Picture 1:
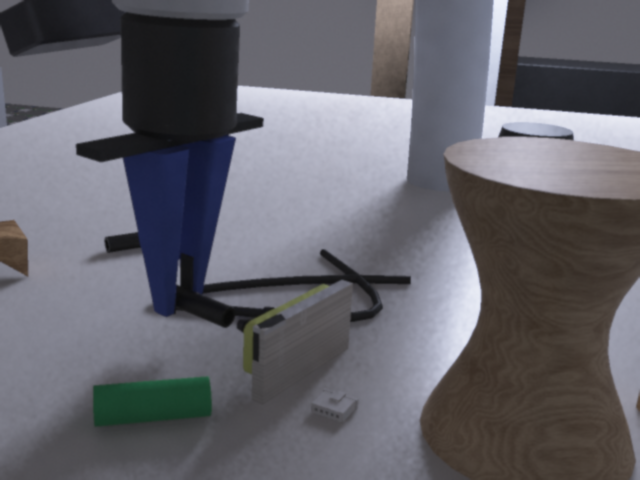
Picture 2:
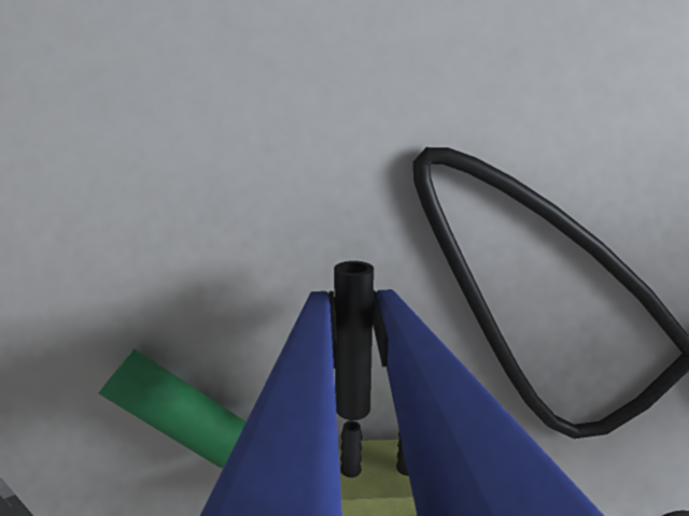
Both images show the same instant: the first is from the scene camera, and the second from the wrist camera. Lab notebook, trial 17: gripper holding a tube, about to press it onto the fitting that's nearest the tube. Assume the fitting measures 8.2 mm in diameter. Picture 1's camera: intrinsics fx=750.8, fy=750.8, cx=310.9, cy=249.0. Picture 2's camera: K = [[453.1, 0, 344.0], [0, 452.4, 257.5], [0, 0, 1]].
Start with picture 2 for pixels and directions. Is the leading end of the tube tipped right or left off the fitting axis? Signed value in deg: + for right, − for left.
1
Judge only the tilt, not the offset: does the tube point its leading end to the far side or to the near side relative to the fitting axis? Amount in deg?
Far side, 2 degrees
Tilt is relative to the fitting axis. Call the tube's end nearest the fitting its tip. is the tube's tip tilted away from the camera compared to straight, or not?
yes
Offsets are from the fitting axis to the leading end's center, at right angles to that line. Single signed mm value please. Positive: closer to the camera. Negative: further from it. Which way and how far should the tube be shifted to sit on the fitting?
-1.3
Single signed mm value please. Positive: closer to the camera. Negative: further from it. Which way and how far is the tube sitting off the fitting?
1.3
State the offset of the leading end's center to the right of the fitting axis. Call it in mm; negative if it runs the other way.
0.2
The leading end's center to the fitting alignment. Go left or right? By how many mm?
Left, 0.2 mm
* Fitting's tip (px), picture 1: (240, 324)
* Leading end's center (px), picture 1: (228, 317)
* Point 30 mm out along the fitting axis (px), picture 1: (200, 308)
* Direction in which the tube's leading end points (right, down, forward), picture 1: [0.82, 0.27, -0.51]
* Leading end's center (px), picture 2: (352, 408)
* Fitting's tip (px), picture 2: (351, 426)
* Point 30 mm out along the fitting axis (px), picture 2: (353, 354)
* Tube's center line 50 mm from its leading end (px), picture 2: (353, 281)
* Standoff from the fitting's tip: 8.6 mm
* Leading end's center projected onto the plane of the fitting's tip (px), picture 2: (352, 428)
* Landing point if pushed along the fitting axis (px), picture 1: (240, 321)
